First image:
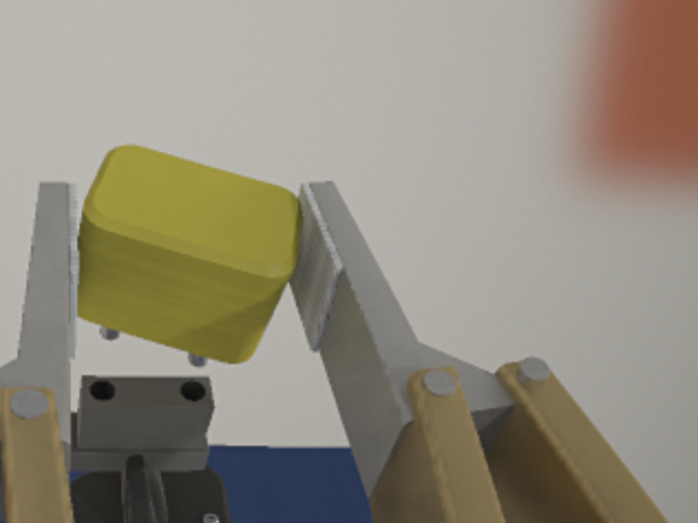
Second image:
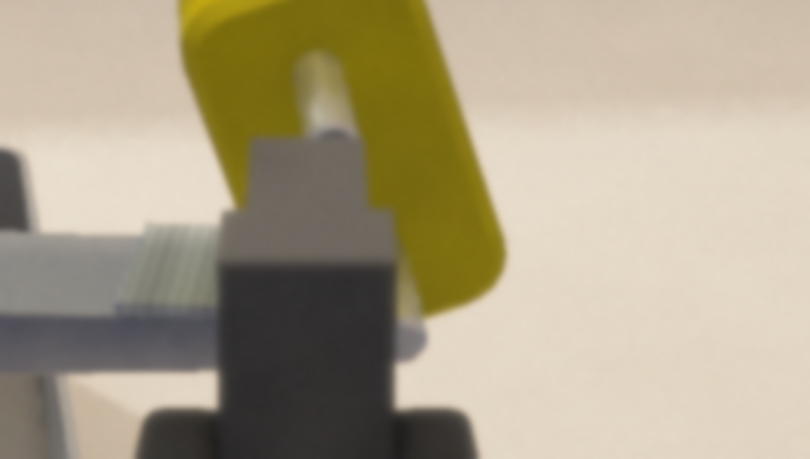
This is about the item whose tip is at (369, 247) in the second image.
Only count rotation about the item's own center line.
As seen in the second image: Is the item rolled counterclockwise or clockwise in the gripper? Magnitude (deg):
counterclockwise, 19°
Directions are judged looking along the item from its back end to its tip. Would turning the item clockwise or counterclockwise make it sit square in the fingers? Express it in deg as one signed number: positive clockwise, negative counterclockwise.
-19
